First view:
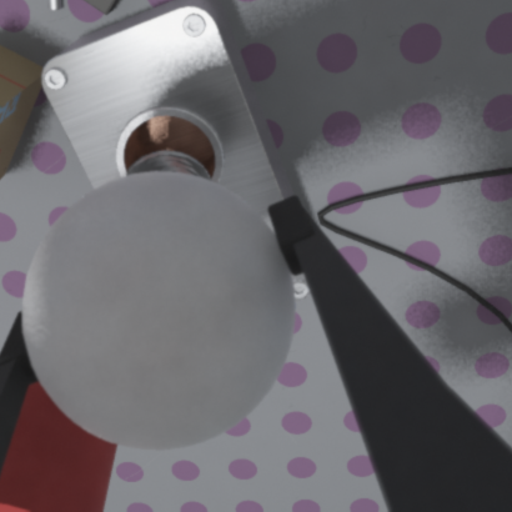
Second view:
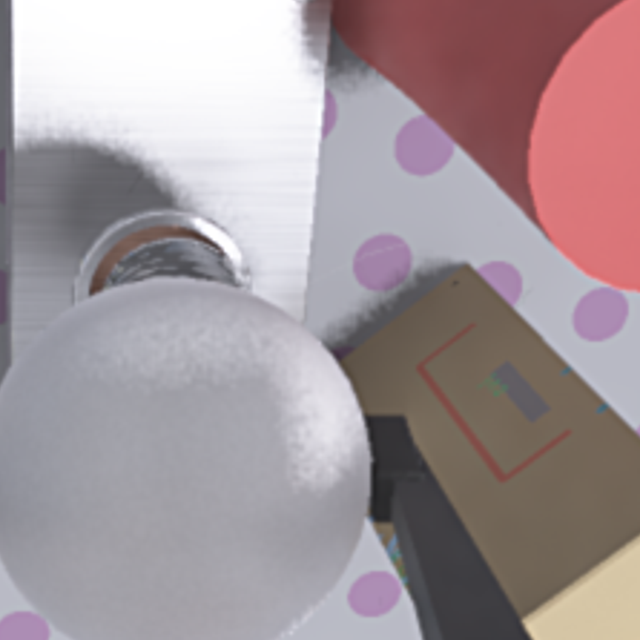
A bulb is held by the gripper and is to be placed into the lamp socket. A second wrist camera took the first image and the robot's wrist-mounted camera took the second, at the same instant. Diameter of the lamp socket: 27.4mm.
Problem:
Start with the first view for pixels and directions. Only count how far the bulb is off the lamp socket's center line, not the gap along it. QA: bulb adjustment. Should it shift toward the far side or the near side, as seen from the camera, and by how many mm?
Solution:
Near side, 2.8 mm

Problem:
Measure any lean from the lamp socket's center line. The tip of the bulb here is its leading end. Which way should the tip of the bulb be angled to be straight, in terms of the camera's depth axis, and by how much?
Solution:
Toward the camera, 6.1°

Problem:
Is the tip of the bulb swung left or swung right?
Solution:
It's swung left.

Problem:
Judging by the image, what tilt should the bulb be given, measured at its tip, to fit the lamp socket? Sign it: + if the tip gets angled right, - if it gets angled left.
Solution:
5.6°

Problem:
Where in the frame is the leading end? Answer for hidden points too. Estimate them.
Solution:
x=168, y=193

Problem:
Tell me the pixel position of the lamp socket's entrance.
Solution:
x=169, y=160

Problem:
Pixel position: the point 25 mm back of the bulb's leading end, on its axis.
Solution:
x=165, y=232

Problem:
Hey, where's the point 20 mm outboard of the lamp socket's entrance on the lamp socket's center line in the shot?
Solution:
x=157, y=189

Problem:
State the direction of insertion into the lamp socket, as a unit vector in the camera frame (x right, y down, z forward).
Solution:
[0.09, -0.40, 0.91]

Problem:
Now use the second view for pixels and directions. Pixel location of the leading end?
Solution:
x=175, y=307

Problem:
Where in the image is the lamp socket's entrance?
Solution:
x=164, y=298

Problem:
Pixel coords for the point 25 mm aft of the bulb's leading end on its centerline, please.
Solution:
x=175, y=369

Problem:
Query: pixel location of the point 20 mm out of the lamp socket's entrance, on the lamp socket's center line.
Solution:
x=181, y=341

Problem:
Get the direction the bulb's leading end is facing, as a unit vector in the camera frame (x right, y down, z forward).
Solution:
[0.00, -0.41, 0.91]

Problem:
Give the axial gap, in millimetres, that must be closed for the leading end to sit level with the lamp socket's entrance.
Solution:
14.6 mm

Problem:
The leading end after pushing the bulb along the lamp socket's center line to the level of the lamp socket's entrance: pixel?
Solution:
x=163, y=276

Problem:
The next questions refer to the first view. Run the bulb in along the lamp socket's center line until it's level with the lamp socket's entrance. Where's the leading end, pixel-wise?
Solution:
x=175, y=171
